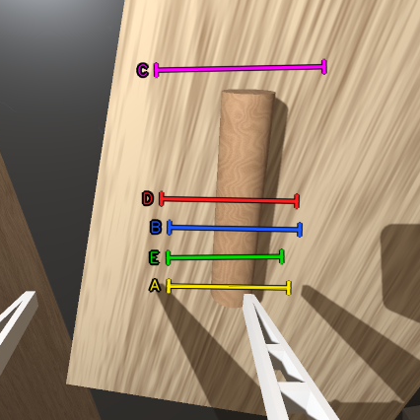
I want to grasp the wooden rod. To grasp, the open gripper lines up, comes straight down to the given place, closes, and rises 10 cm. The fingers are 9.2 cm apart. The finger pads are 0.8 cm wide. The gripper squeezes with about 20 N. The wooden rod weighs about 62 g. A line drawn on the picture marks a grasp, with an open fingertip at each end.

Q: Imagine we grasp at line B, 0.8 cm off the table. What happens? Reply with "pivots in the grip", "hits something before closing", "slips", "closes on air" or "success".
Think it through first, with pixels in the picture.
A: Open fingertips: (169, 227) and (299, 229)
Way in: clear.
The fingers overlap it by 2.3 cm from their tips.
Width at the pads: 3.0 cm
Once gripped, the pads press on it head-on.
Weight: about 62 g
Center of mass: (238, 205), 2.2 cm horizontally from the middle of where it's gripped
The pads can hold that.
Answer: success
